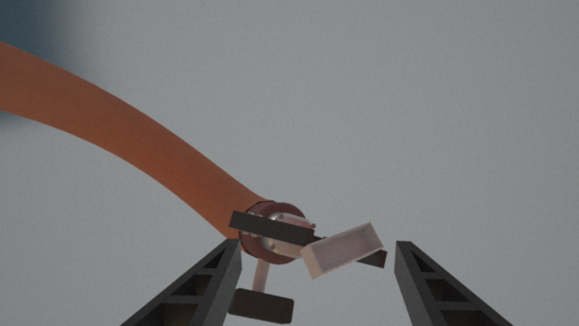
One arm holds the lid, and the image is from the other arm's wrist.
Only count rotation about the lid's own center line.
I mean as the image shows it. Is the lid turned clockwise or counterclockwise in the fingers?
counterclockwise
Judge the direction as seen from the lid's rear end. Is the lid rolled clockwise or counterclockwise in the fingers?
clockwise
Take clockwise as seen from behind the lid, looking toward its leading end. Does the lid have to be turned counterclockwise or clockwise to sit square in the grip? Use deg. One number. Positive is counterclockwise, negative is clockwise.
31.9
